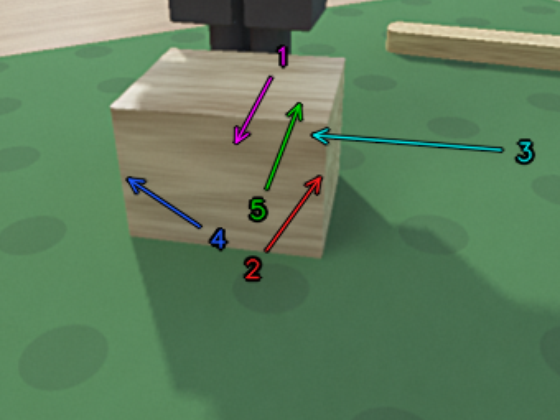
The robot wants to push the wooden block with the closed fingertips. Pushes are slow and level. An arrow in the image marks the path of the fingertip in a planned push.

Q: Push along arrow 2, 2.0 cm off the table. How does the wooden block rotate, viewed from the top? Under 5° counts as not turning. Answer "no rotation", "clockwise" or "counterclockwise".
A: counterclockwise
